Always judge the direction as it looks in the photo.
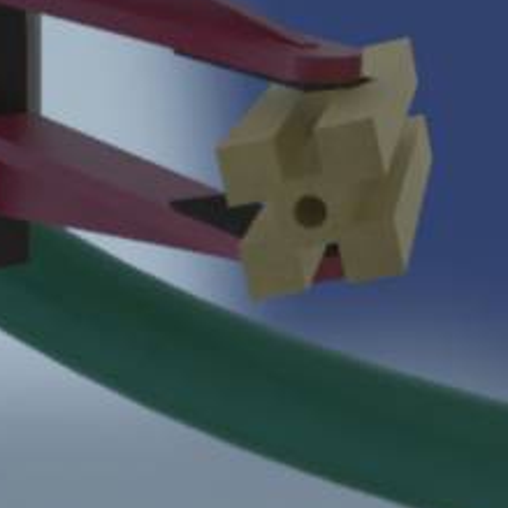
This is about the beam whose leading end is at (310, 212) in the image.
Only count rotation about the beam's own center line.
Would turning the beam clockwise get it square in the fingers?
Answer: Yes
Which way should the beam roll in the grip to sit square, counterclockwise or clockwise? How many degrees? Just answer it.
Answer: 15.7° clockwise
